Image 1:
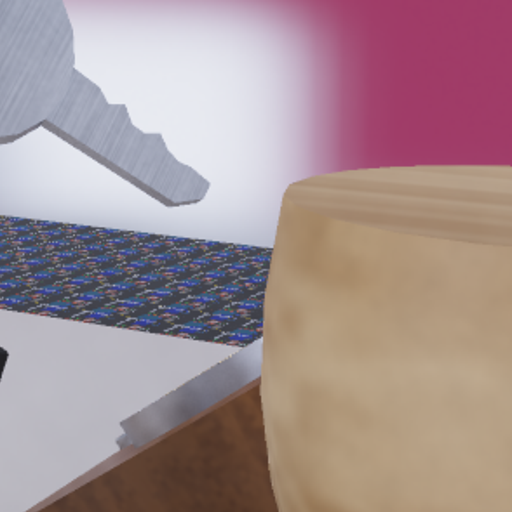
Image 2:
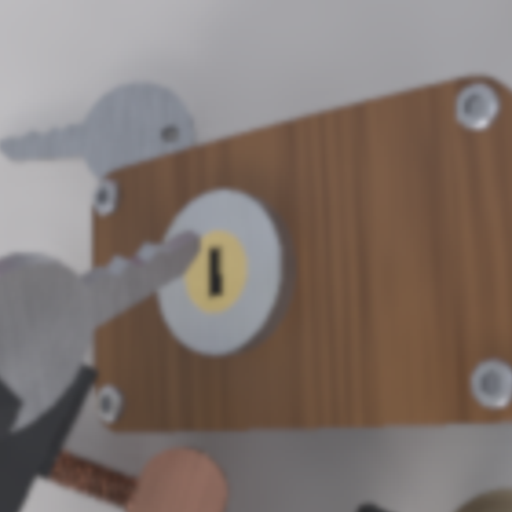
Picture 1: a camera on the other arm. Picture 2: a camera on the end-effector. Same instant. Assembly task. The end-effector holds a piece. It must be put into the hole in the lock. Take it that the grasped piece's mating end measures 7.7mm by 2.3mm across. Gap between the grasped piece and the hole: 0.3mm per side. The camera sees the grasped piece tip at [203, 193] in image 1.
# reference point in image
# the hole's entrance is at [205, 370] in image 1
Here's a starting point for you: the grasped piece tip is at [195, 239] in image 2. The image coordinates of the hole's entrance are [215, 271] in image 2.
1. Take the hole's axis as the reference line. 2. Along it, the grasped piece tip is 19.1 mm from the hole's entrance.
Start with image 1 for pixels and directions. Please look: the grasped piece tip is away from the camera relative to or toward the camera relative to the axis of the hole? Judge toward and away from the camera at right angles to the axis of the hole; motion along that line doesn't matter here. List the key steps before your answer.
Image 1: tip at [203, 193], hole at [205, 370]
Image 2: tip at [195, 239], hole at [215, 271]
Let g be the gap along the axis, d the offset away from image 1's camera, and s the offset to the right in image 1
s ≈ 12.1 mm
In image 1 it looks 19.1 mm out along the axis: 1.0 g = 19.1
In image 2 it looks -4.1 mm across the axis (down is positive): -0.73 d - 0.68 s = -4.1
Solving: g = 19.1 mm, d = -5.7 mm
=> toward

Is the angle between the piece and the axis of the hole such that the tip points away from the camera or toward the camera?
away

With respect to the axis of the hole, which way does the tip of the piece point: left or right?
right

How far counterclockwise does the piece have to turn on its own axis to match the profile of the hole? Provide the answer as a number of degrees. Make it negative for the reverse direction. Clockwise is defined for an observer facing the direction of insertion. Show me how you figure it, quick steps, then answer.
Across its tip, its midline runs from [200, 201] to [207, 186]
Matched to the hole, that would run from [203, 198] to [204, 188]
So it's rolled about 35° clockwise
=> 35
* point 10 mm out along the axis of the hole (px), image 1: [164, 306]
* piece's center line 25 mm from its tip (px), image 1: [17, 69]
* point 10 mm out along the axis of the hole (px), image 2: [172, 265]
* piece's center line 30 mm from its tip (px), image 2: [21, 340]
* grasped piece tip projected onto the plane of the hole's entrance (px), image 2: [279, 255]
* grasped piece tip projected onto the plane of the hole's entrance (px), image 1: [283, 324]

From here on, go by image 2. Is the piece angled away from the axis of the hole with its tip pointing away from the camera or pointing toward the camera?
toward

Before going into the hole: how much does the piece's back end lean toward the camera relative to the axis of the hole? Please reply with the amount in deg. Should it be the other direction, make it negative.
-7

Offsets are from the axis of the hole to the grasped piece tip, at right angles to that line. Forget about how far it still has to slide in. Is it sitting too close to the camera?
Yes

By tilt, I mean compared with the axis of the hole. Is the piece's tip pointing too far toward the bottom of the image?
No

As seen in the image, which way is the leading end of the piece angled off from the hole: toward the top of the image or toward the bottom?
top
